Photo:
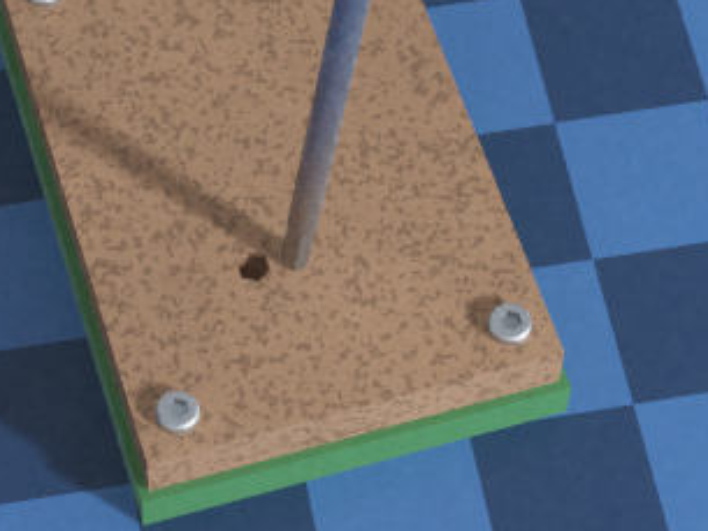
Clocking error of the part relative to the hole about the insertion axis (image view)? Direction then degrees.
CW 21 deg
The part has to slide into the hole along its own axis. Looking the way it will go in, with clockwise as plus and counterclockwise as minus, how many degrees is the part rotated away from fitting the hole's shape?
+21°
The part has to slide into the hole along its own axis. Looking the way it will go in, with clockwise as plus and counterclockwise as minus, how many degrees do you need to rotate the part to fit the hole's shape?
-21°
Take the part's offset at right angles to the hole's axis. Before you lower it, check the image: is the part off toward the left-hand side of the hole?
No
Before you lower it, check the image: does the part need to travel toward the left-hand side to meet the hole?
Yes
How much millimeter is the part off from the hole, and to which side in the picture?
5.3 mm to the right
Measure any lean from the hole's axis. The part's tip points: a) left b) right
a
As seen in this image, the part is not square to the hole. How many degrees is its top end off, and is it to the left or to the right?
5 degrees, to the right
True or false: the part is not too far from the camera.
False
